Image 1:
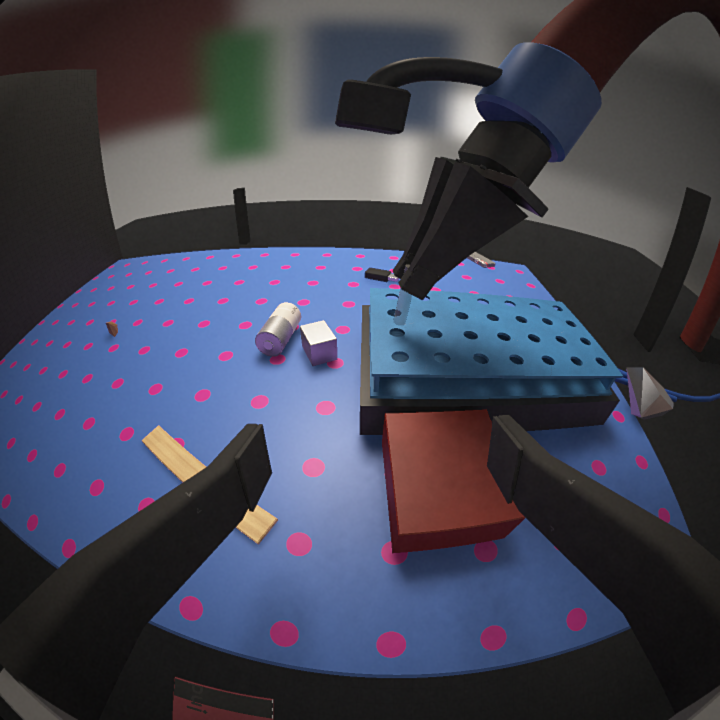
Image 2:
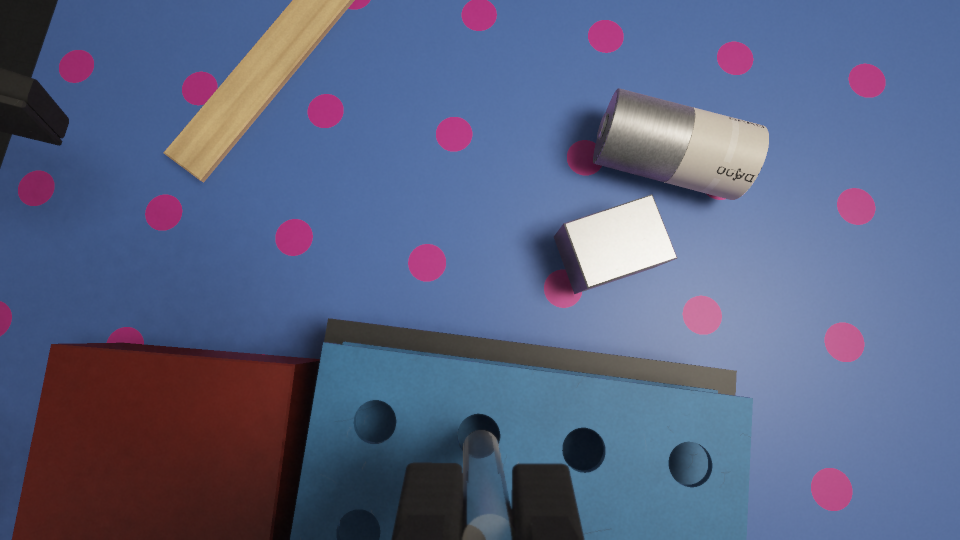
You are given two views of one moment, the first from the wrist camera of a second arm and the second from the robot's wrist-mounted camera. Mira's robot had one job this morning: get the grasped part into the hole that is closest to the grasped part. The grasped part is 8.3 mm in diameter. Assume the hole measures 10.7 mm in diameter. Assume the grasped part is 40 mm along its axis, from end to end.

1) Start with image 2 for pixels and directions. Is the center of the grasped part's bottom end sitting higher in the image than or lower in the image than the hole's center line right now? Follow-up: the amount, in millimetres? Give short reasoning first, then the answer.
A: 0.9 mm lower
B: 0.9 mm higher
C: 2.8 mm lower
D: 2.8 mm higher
Tip at (480, 446), hole at (478, 435)
Gap along the axis ≈ 7.4 mm
Pushed straight in, it lands at (480, 439)
Its miss has a component of 3.7 px down in the image
Scale that way ≈ 4.19 px/mm
Offset = 3.7 / 4.19 = 0.9 mm
Final answer: A
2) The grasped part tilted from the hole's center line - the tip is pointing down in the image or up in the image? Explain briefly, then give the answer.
Tip at (480, 446)
30 mm back along its center line: (486, 509)
If it were straight, that would be at (481, 486)
The difference has a component of 24.3 px down in the image
At about 6.19 px/mm, that's 24.3 / 6.19 = 3.9 mm
Its tail end leans asin(3.9 / 30) = 7° that way, so its tip points up in the image
Final answer: up
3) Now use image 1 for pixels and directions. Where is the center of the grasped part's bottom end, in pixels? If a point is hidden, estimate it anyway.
(399, 322)
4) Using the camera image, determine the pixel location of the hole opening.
(397, 332)
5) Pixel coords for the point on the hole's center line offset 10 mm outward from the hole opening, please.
(398, 319)
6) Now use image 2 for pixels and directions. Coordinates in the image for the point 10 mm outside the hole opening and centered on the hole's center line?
(478, 444)
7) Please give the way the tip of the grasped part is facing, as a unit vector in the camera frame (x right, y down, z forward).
[-0.02, 0.01, 1.00]
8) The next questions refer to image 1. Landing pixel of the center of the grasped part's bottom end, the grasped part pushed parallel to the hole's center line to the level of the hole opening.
(398, 332)
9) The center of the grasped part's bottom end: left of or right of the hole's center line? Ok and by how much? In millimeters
right, 0.7 mm
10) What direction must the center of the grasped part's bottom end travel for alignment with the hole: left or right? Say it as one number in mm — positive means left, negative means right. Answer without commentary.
0.7
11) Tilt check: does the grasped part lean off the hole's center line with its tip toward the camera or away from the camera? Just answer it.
toward
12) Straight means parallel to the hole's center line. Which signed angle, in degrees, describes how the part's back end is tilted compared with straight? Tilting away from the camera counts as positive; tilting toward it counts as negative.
+4°
